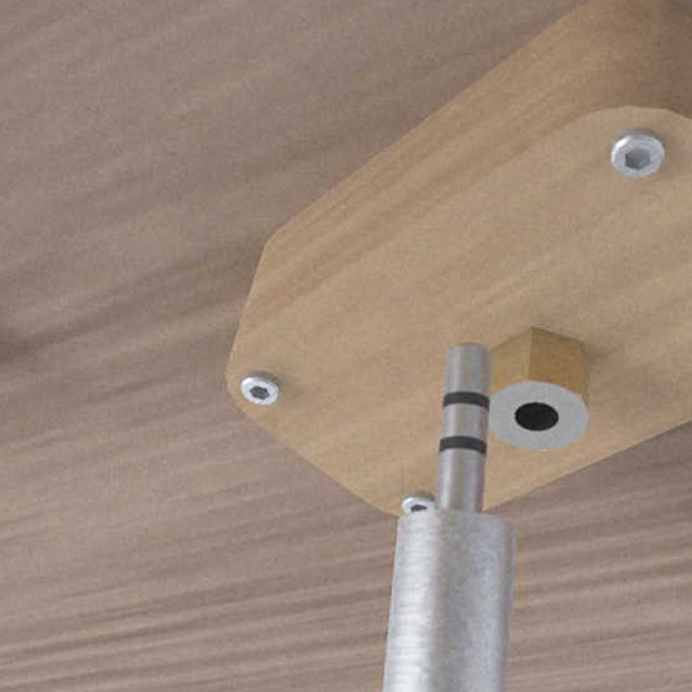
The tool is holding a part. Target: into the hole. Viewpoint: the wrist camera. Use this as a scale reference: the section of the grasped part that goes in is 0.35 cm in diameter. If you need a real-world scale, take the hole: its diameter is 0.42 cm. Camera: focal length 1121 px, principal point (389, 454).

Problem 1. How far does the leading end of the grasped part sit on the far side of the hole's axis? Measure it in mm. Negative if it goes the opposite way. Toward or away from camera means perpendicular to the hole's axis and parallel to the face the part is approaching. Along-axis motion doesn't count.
-18.5
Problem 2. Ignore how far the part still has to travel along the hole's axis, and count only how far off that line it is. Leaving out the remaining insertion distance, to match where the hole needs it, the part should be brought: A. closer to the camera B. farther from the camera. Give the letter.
B
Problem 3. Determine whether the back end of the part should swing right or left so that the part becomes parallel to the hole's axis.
left
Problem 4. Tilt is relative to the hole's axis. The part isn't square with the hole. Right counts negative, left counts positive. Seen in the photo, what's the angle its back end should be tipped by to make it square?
2°
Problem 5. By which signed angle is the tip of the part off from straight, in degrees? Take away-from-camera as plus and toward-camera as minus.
-20°
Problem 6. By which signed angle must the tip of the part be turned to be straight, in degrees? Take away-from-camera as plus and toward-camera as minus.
+20°
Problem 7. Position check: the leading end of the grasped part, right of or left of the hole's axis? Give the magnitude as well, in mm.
left, 6.0 mm
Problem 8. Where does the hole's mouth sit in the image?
(536, 416)
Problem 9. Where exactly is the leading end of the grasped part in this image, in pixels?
(470, 348)
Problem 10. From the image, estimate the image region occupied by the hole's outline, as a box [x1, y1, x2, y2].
[514, 401, 559, 431]
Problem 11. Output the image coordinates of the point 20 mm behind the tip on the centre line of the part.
(450, 608)
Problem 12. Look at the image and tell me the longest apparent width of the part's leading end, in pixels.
32 px
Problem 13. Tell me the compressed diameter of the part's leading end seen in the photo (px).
13 px
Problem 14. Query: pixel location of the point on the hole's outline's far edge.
(534, 431)
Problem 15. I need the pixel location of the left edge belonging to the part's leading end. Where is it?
(454, 347)
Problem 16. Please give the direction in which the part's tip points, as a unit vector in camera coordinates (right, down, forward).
[0.09, -0.94, 0.32]
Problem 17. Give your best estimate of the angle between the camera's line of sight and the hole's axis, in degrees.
49°
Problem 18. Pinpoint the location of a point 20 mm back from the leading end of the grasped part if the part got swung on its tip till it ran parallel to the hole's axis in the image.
(442, 568)
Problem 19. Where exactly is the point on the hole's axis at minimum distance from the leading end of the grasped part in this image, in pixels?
(530, 501)
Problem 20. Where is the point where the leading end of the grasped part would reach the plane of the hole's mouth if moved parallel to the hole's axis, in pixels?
(481, 261)
